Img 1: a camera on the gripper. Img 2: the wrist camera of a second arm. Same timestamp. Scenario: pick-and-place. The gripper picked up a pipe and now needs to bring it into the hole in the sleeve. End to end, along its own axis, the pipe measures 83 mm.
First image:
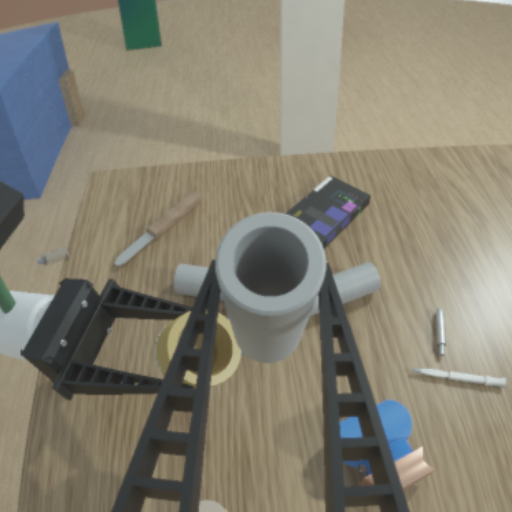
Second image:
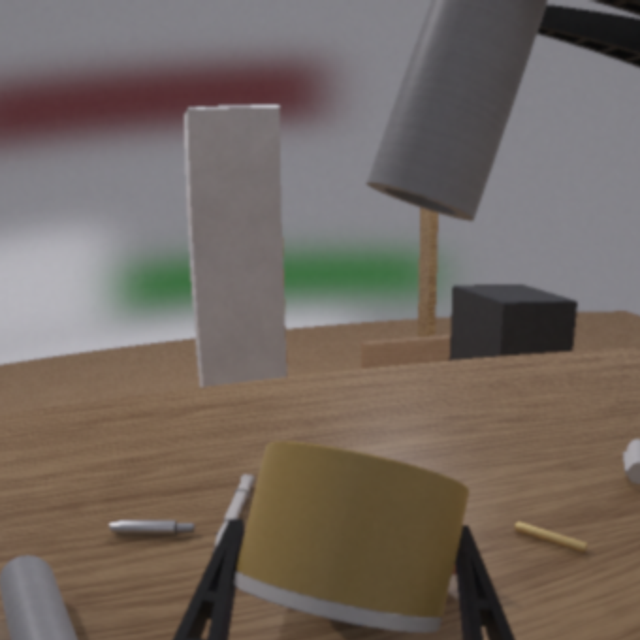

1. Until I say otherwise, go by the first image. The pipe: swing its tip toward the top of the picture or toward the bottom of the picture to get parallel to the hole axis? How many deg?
12 degrees up
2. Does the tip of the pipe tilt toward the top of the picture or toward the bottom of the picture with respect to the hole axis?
down
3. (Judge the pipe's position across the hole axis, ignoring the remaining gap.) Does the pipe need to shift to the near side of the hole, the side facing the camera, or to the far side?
near
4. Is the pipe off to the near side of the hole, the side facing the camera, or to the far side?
far
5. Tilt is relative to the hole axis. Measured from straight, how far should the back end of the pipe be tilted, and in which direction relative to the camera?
24°, away from the camera
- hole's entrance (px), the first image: [205, 347]
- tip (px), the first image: [267, 330]
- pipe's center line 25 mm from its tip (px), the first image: [268, 316]
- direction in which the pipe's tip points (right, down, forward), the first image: [0.00, 0.47, 0.88]
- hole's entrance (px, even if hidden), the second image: [367, 468]
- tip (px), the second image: [420, 201]
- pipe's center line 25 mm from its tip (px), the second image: [450, 115]
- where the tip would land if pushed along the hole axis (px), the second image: [361, 469]
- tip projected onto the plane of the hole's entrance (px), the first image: [211, 347]
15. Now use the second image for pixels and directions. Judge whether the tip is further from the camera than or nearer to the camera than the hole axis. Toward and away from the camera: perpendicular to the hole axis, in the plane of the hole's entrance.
further
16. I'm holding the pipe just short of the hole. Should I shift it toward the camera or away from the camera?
I should shift it toward the camera.
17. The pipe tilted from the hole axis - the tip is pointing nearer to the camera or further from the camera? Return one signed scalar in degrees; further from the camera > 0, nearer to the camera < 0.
+26
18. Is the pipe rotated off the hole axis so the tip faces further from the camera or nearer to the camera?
further
